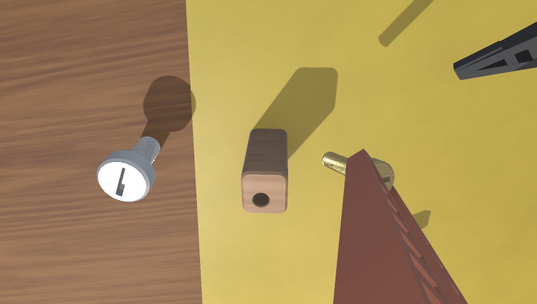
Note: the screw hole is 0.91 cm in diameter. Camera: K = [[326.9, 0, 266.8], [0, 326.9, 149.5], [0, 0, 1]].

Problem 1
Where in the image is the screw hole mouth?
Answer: (261,200)

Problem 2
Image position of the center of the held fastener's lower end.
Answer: (329,159)

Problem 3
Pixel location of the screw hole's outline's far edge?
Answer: (261,206)

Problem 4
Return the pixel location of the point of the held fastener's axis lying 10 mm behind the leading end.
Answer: (339,163)

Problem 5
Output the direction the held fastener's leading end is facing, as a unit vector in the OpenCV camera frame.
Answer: [-0.29, -0.18, 0.94]

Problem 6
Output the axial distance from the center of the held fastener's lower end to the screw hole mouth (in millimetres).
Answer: 3.2 mm

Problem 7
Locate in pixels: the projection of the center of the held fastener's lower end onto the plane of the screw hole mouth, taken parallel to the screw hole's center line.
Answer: (328,155)

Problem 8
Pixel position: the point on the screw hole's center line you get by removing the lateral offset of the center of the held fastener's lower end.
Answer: (260,203)

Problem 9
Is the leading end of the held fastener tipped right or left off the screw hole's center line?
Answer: left

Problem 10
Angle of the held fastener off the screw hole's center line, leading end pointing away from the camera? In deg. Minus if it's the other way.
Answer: +17.4

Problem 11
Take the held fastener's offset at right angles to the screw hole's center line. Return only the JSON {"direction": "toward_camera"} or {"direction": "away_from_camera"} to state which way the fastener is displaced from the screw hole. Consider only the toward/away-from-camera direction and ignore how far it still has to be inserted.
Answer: {"direction": "toward_camera"}
